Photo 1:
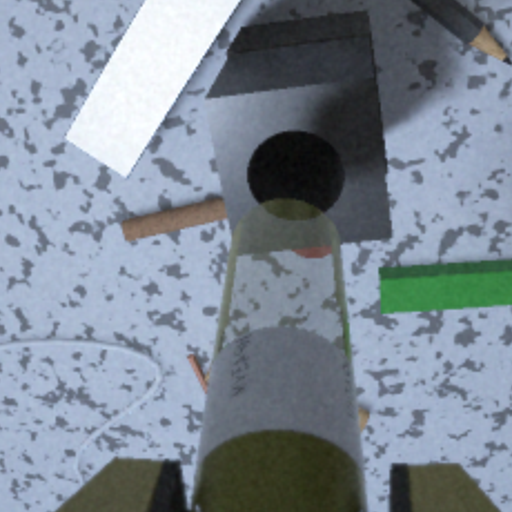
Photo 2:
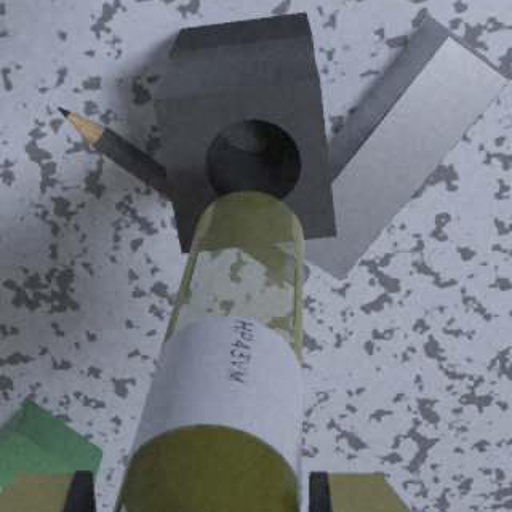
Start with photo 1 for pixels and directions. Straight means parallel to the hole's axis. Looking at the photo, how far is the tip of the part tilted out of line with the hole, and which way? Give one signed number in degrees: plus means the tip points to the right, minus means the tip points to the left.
-3°
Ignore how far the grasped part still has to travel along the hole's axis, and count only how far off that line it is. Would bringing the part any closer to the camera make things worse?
Yes
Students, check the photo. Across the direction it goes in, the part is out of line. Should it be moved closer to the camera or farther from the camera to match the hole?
Farther
